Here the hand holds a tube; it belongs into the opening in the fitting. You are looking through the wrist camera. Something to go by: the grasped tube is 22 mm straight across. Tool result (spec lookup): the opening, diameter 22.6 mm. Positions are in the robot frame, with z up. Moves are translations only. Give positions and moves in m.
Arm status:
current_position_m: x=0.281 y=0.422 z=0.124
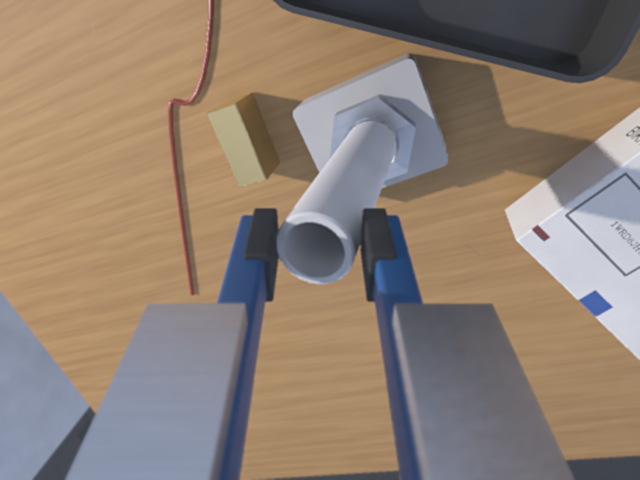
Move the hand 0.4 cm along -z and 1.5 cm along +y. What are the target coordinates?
x=0.281 y=0.437 z=0.120
